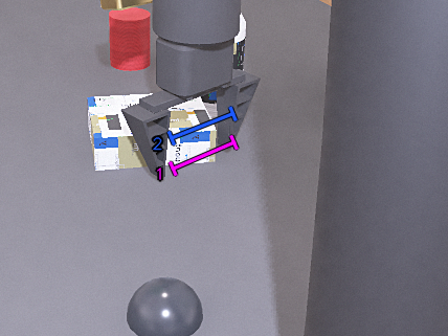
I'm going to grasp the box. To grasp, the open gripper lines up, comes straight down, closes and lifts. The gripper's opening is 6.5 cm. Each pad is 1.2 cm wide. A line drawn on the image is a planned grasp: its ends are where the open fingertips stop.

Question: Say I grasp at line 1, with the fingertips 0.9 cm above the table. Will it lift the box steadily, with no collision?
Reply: No
